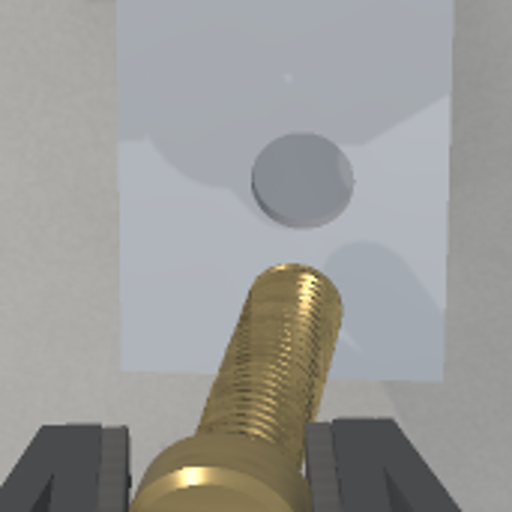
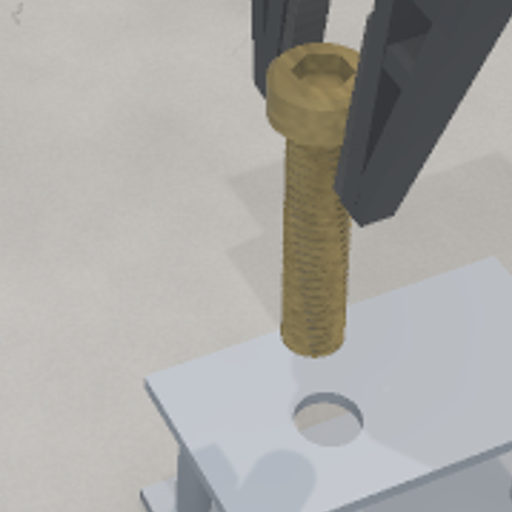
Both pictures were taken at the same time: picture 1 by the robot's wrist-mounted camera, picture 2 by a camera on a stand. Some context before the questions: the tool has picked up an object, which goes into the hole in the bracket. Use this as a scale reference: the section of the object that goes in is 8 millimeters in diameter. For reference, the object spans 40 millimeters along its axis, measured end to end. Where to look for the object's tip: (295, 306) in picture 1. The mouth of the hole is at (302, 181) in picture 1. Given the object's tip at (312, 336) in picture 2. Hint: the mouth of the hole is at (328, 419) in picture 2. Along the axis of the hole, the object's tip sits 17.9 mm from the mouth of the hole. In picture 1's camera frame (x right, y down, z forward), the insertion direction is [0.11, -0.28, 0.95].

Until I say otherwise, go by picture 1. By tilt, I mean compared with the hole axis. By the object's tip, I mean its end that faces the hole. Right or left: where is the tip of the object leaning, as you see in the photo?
right

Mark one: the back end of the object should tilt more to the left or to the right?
right

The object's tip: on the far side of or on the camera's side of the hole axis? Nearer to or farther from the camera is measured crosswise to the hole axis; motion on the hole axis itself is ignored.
Far side

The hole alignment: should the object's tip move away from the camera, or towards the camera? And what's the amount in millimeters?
4 mm towards

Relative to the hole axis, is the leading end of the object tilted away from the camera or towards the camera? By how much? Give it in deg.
1° towards

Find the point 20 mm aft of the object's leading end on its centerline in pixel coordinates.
(258, 418)

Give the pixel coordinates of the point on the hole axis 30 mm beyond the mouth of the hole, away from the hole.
(287, 323)

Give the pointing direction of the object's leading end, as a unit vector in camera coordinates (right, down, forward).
[0.20, -0.28, 0.94]

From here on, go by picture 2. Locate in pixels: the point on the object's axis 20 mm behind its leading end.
(317, 211)

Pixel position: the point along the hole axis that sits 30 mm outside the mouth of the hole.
(350, 257)

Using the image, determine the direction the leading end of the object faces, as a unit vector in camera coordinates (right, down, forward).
[0.03, 0.81, 0.58]

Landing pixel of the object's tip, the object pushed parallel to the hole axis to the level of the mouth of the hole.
(301, 429)

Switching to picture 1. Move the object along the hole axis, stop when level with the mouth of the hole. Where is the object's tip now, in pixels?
(303, 224)

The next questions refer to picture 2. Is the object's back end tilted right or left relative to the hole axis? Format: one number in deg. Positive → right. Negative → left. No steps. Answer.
-3

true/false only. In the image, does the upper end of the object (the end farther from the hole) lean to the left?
true
